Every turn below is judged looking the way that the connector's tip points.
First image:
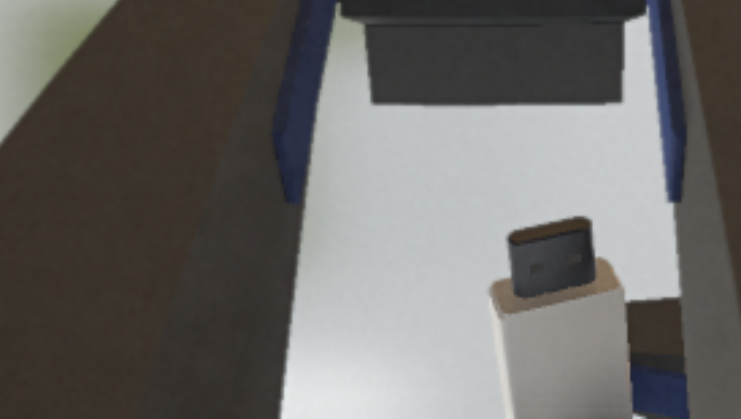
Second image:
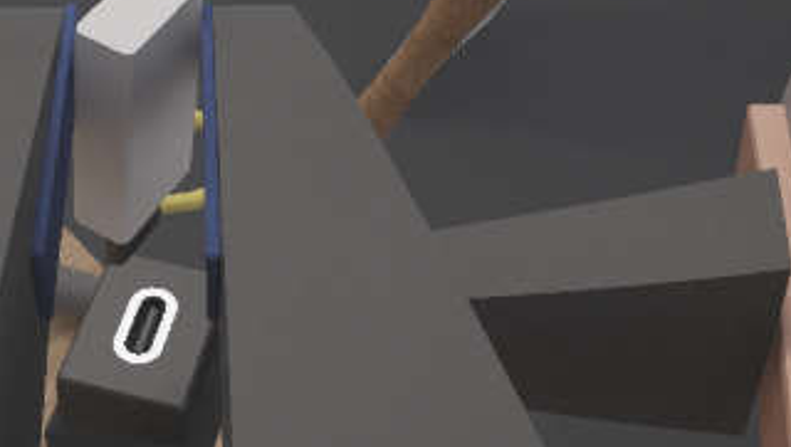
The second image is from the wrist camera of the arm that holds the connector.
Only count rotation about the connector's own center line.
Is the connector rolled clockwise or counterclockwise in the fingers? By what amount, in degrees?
Clockwise, 31 deg
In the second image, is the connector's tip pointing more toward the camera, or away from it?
Away
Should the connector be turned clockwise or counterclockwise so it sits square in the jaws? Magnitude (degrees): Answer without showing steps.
Counterclockwise, 31 deg
